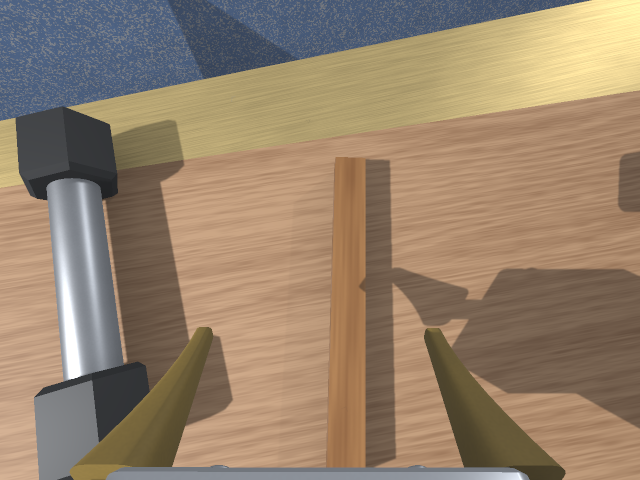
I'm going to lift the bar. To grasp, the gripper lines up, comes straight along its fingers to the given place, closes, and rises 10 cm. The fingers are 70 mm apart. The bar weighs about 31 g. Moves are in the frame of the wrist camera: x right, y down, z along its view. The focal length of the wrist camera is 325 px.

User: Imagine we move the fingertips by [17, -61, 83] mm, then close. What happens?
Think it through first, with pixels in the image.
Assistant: Open fingertips: [288, 188] and [407, 188]
Their height above the table: 12 mm
Way in: clear.
The fingers overlap it by 11 mm from their tips.
Width at the pads: 17 mm
Once gripped, the pads press on it head-on.
Weight: about 31 g
Center of mass: [347, 303]
The pads can hold that.
Answer: It's held firmly, and lifts cleanly.

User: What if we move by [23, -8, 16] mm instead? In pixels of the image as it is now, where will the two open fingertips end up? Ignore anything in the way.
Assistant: [286, 299] and [470, 300]

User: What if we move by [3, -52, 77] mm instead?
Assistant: [262, 202] and [386, 202]
